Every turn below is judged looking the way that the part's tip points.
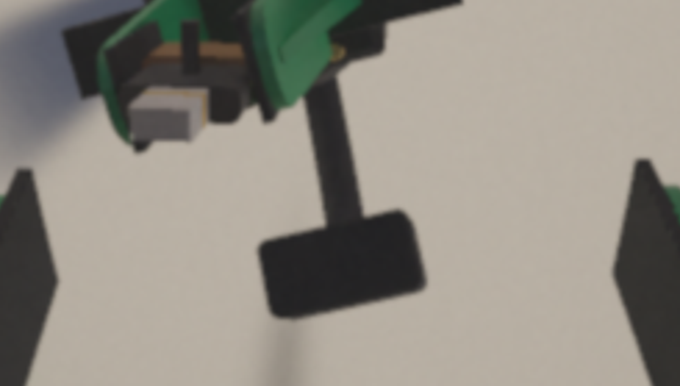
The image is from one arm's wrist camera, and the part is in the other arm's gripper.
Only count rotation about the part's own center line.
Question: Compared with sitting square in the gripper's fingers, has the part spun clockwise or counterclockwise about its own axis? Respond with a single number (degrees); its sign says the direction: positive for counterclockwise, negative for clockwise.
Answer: 15
